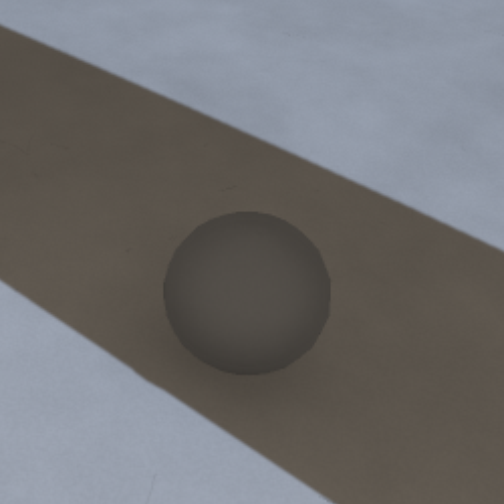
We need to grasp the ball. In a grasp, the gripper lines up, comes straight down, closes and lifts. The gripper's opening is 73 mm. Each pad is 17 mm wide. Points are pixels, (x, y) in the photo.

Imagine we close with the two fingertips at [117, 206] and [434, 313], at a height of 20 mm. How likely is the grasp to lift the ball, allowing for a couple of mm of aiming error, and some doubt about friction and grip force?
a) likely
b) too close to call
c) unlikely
a
